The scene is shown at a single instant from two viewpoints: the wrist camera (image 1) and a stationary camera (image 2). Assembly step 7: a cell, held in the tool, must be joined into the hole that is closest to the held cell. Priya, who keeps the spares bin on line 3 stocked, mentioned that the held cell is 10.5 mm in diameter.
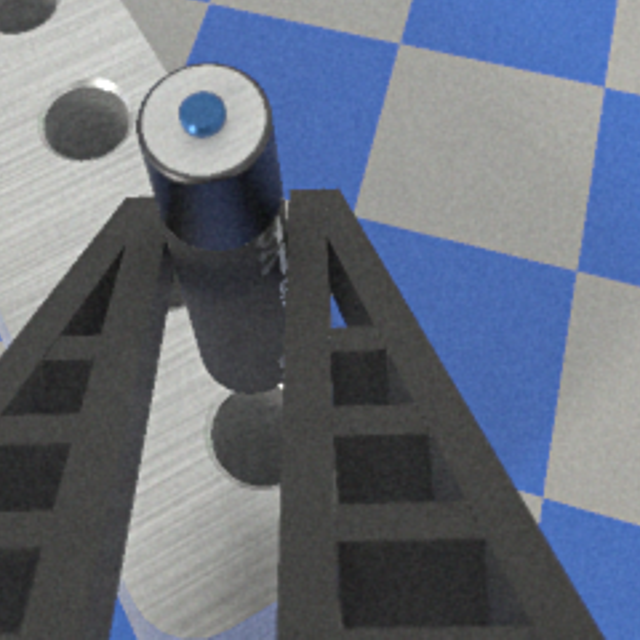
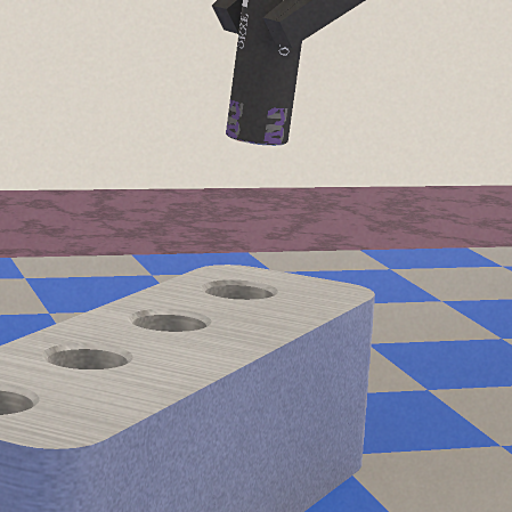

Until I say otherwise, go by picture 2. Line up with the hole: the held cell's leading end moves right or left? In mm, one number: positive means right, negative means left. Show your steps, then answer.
Tip at [256, 139], hole at [239, 289]
Gap along the axis ≈ 25.7 mm
Pushed straight in, it lands at [248, 288]
Its miss has a component of 8.8 px right
Scale that way ≈ 5.87 px/mm
Offset = 8.8 / 5.87 = 1.5 mm
=> -1.5

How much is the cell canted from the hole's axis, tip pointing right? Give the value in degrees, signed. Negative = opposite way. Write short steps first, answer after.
Tip at [256, 139]
20 mm back along its center line: [272, 19]
If it were straight, that would be at [263, 18]
The difference has a component of 9.7 px right
At about 6.14 px/mm, that's 9.7 / 6.14 = 1.6 mm
Its tail end leans asin(1.6 / 20) = 5° that way, so its tip points left
=> -5
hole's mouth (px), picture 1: [262, 431]
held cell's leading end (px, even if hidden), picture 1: [251, 342]
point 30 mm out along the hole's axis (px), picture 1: [252, 306]
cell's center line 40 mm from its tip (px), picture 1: [209, 144]
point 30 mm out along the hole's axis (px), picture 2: [248, 114]
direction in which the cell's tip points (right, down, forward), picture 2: [-0.12, 0.96, 0.27]
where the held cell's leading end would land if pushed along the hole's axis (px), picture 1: [260, 445]
